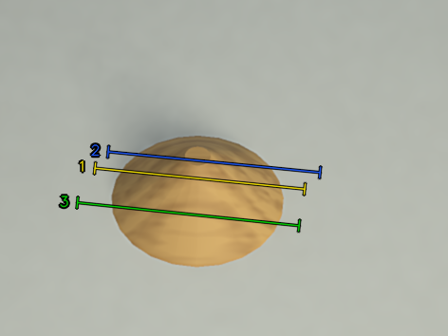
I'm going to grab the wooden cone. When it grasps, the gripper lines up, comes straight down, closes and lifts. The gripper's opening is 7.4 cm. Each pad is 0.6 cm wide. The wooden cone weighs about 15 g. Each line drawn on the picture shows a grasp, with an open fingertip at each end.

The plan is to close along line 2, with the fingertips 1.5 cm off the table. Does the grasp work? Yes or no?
No
